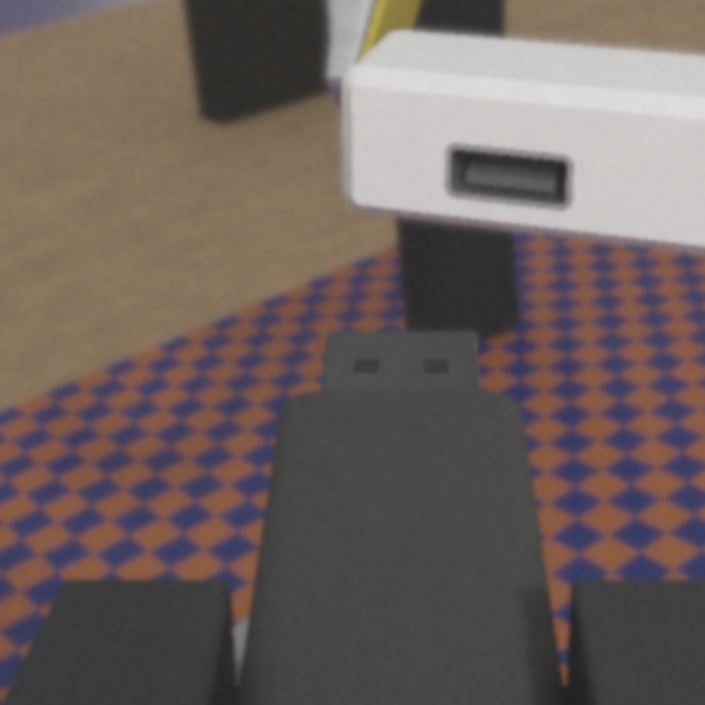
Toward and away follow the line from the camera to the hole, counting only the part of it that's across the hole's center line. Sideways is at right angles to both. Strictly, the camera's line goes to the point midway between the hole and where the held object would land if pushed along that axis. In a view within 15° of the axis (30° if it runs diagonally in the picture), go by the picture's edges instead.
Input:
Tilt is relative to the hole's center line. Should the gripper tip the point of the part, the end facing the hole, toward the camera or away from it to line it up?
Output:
Toward the camera
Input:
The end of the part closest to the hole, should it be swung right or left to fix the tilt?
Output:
It should be swung right.
